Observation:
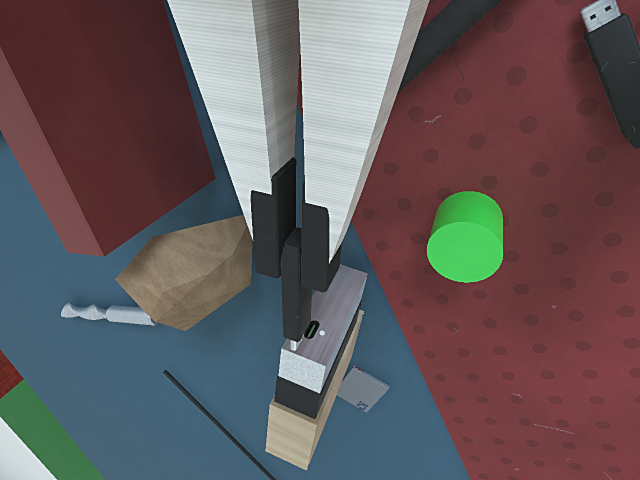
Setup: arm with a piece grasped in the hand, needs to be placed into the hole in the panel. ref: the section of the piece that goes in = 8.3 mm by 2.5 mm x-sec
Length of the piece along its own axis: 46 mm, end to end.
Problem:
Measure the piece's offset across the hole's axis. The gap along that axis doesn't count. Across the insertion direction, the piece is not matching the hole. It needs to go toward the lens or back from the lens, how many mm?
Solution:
Back from the lens, 14.5 mm.
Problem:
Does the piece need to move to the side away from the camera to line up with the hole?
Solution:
Yes
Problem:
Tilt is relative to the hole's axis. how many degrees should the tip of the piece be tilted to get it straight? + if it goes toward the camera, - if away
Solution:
+5°
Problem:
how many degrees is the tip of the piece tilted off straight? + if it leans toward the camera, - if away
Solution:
-5°
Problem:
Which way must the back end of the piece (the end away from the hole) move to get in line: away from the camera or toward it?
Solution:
Away from the camera
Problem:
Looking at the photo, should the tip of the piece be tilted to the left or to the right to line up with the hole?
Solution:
To the left.
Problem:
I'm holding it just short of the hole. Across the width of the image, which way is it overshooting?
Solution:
To the left.
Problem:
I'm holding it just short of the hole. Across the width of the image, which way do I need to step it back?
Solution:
To the right.
